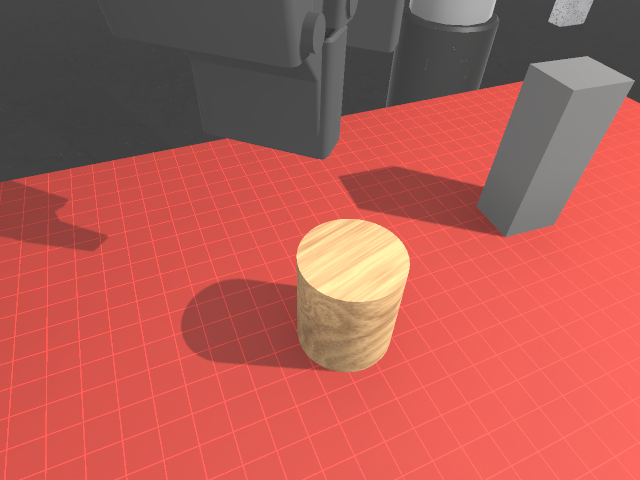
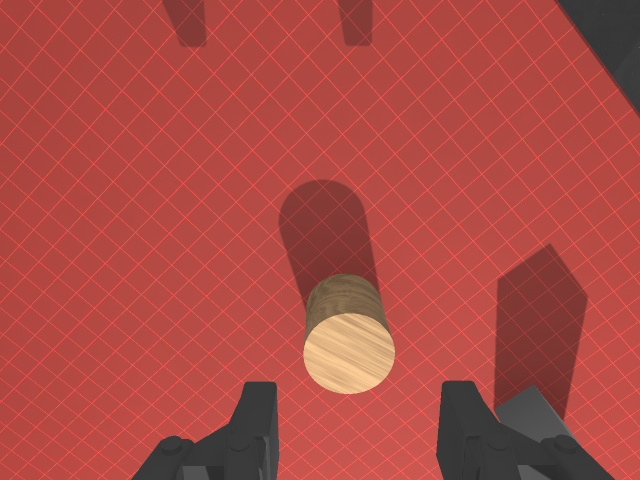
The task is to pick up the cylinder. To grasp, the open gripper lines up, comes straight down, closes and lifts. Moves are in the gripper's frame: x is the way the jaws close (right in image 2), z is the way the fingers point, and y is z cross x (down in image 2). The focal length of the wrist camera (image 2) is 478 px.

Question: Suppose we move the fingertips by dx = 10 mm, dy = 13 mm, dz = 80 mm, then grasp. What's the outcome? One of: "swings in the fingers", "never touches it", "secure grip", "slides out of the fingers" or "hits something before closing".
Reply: hits something before closing

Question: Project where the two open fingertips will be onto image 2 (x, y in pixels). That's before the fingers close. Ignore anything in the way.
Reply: (316, 327) and (416, 326)

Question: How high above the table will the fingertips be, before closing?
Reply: 20 mm
